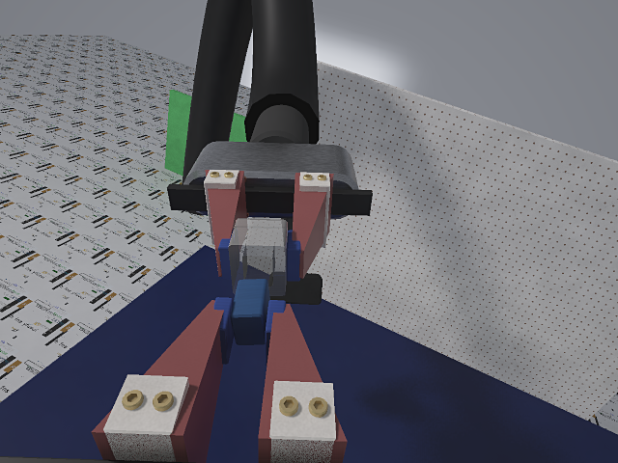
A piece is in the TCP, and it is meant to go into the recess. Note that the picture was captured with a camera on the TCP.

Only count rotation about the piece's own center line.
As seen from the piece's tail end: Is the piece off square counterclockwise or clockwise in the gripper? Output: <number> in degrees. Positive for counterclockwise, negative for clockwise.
7
